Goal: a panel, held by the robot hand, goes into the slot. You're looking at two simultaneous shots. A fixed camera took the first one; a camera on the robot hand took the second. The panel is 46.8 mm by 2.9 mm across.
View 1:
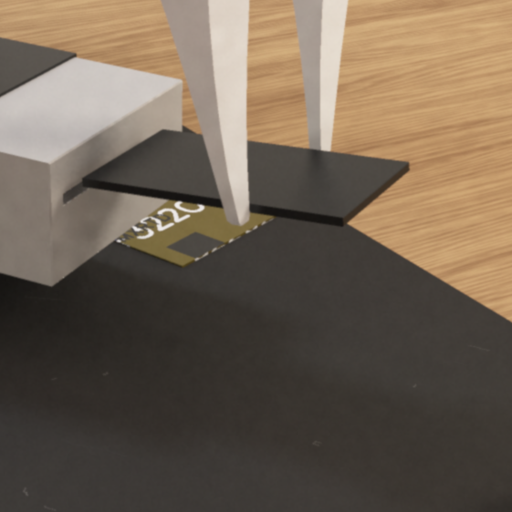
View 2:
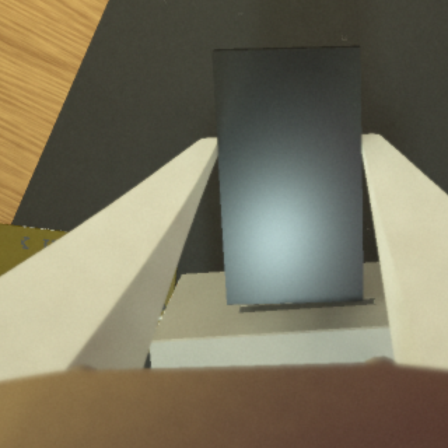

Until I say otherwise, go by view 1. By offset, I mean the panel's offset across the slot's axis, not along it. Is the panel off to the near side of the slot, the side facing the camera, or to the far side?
far
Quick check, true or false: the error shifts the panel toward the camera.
False
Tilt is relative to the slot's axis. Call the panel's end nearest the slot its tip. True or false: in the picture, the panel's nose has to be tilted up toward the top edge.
True
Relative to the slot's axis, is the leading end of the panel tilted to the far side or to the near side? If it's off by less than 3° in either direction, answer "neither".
far side
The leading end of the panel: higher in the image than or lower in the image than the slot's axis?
higher
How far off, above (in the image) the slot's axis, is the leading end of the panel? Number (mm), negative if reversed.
6
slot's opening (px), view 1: (104, 172)
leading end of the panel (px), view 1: (123, 156)
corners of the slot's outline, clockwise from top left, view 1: (63, 194), (142, 142), (142, 152), (63, 205)
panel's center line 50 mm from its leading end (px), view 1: (261, 176)
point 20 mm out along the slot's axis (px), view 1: (159, 185)
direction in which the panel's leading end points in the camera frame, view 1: [-0.90, -0.15, 0.41]
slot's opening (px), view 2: (307, 304)
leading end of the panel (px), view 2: (295, 300)
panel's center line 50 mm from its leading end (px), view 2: (290, 164)
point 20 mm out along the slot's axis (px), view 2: (303, 250)
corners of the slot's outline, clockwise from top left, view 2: (241, 306), (373, 297), (374, 303), (239, 312)
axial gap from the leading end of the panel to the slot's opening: 5 mm
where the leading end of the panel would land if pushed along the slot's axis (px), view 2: (296, 314)
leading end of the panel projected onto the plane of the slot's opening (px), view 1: (110, 153)
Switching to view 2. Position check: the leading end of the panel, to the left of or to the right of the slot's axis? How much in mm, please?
left, 4 mm
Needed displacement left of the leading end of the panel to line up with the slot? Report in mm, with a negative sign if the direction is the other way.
-4
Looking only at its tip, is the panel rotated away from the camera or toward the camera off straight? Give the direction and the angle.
Away from the camera, 6°
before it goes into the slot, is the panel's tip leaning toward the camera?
no
